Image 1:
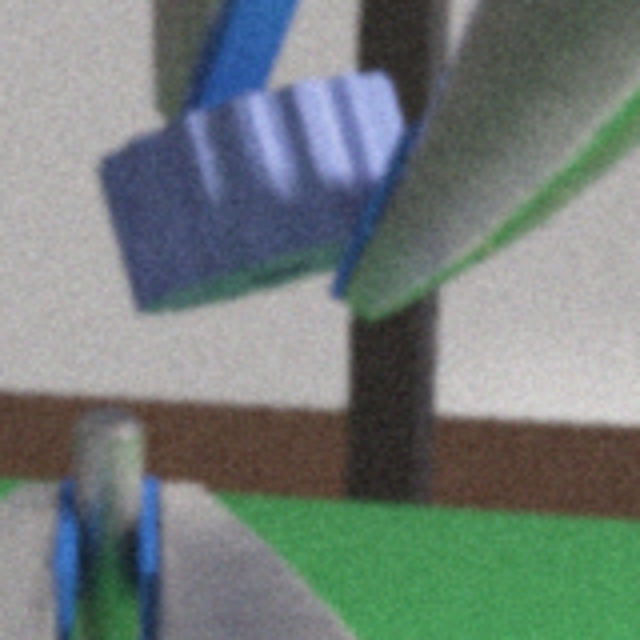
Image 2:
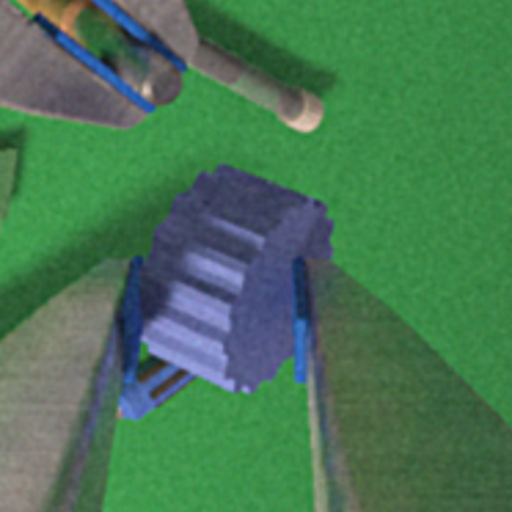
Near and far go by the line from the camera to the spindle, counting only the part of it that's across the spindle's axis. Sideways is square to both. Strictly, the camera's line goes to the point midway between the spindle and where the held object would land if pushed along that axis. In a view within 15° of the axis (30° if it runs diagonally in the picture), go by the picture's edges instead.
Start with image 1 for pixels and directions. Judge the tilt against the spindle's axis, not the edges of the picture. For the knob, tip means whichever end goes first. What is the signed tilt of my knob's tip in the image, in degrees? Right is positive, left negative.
17°

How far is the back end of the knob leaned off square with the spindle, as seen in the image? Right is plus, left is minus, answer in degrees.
-17°

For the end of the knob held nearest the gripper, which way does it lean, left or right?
left

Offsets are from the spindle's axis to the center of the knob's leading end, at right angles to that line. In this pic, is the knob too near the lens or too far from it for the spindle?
Too far

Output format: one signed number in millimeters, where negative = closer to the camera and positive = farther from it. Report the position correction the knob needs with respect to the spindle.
-16.9

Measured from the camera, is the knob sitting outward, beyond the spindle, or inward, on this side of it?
Outward

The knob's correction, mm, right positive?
-15.8 mm

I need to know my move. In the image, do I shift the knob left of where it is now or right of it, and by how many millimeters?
Left of it, 15.8 mm

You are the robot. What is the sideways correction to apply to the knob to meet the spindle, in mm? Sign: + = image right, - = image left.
-15.8 mm

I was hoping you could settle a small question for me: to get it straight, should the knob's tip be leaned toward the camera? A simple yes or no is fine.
No

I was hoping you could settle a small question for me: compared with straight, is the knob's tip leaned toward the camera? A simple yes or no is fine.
Yes

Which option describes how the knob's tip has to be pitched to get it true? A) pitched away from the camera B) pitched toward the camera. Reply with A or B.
A
